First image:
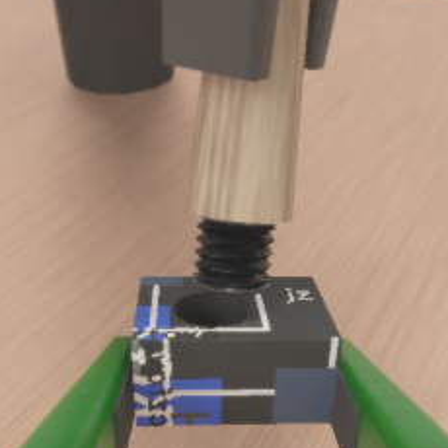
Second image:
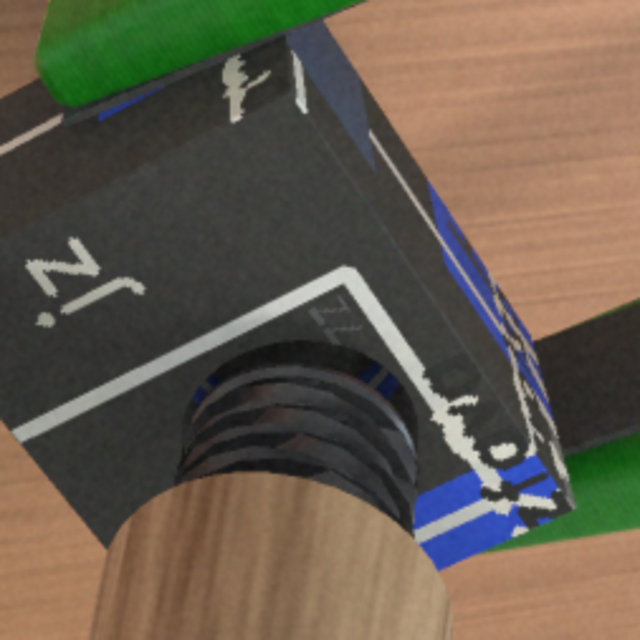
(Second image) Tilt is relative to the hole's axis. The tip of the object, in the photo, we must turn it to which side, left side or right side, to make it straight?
left
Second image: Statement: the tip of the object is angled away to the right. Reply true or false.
true
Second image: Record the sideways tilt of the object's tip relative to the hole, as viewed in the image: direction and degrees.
Right, 10°
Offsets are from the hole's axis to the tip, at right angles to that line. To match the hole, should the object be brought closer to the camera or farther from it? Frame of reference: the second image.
Farther
